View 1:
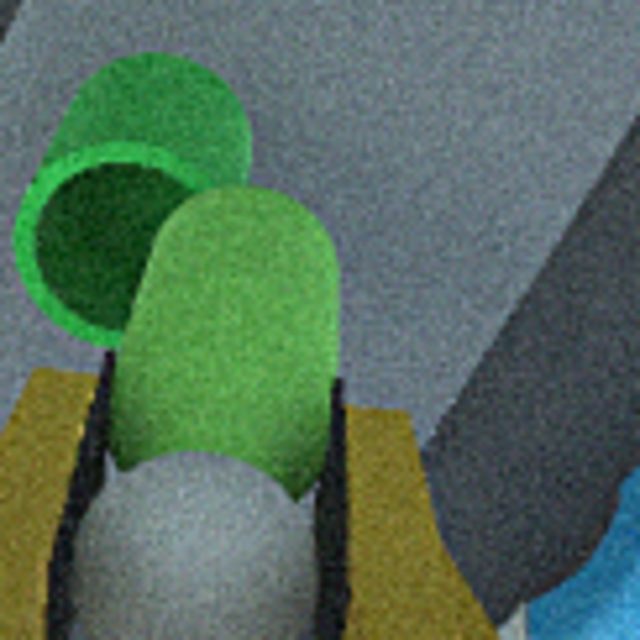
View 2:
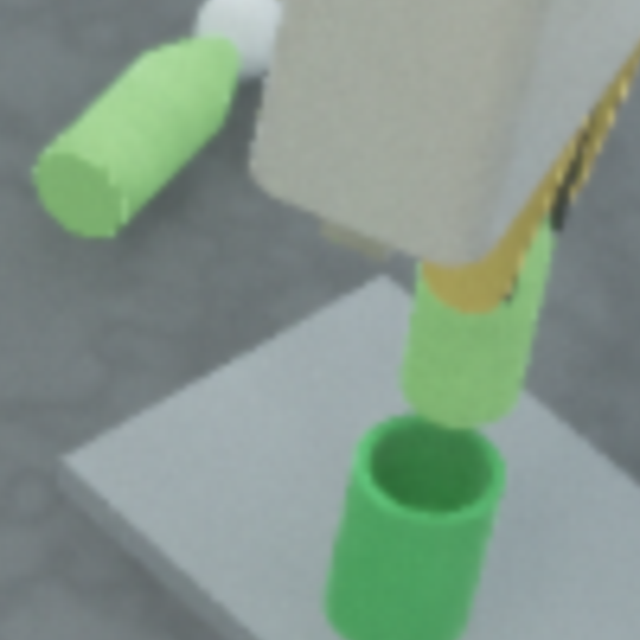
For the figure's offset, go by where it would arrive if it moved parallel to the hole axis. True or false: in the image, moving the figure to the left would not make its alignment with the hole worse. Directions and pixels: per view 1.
True
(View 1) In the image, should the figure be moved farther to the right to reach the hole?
No
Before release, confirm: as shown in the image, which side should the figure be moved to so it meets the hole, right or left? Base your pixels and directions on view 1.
Left
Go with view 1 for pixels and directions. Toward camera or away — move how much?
2.7 mm away from the camera.
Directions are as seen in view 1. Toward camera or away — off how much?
2.7 mm toward the camera.
